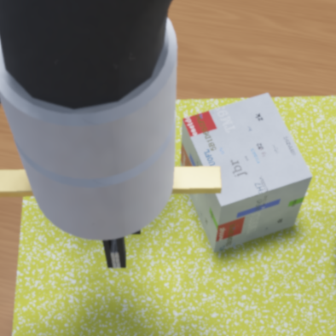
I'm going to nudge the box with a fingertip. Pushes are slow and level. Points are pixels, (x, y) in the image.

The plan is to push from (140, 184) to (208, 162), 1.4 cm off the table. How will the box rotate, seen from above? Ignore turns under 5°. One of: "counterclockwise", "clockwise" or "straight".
clockwise
